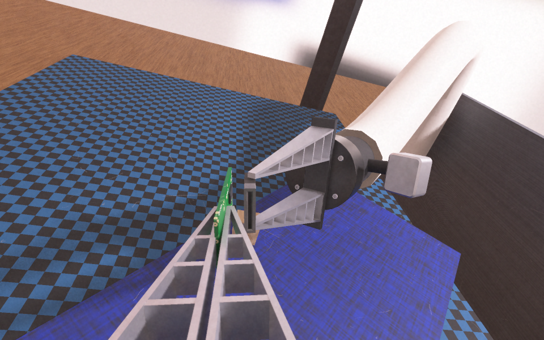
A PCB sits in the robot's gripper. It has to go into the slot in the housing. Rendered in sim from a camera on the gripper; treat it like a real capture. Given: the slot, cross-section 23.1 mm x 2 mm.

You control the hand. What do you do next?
Shift the PCB 10.9 mm to the right and 16.0 mm further from the camera. Then guide it straight in.
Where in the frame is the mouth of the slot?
(249, 211)
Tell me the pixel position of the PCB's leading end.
(230, 187)
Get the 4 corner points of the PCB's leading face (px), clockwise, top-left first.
(228, 166), (231, 166), (232, 207), (229, 207)
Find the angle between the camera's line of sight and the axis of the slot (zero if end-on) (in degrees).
28 deg
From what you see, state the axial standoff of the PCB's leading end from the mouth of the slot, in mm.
5.1 mm
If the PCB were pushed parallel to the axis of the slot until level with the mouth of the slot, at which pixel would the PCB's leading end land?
(231, 183)
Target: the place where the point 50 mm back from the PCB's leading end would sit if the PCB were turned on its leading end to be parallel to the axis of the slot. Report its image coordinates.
(223, 242)
